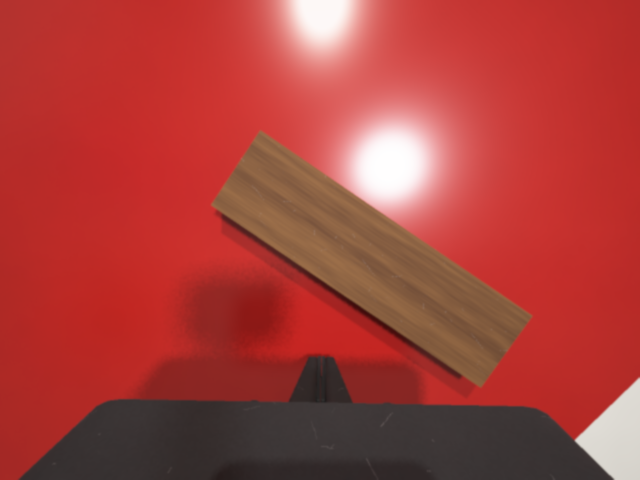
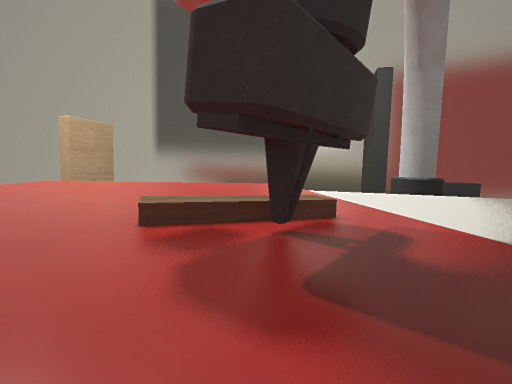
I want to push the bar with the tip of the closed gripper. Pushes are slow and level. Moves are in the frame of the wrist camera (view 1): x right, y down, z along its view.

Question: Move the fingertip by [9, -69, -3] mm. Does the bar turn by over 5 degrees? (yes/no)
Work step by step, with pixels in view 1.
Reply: The push goes from [321, 362] to [343, 201].
In view 1, it goes mostly up.
The center of mass is at [369, 258].
The push's line passes left of the center of mass.
Pushing up, left of the center of mass, turns it clockwise.
Answer: yes
